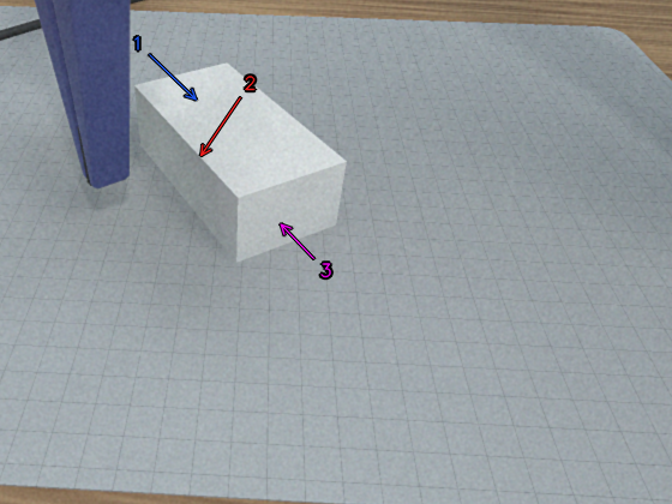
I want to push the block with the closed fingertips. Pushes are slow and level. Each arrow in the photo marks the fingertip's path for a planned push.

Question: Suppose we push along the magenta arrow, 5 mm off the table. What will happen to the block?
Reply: It slides along with almost no turn.
